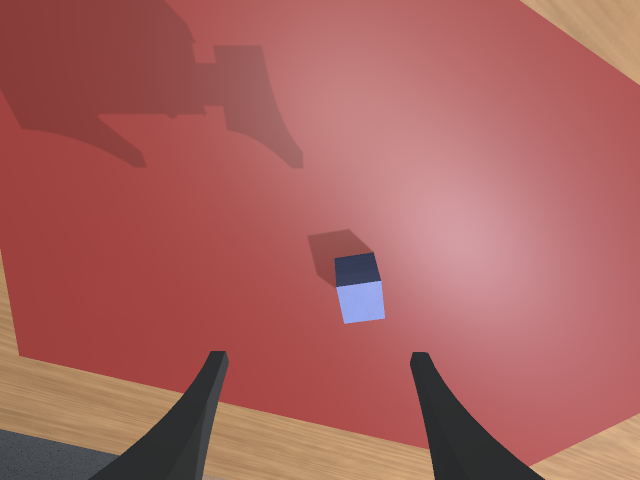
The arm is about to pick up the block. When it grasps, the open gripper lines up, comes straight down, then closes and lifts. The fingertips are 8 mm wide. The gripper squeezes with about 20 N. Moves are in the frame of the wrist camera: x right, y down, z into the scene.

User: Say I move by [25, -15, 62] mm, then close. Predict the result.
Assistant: It's held firmly, and lifts cleanly.

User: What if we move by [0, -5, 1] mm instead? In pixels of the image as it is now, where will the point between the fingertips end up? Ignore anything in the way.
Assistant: [319, 343]

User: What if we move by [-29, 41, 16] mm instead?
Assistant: [255, 432]

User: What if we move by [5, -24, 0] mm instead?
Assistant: [332, 295]

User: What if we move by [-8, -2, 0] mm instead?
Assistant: [300, 350]
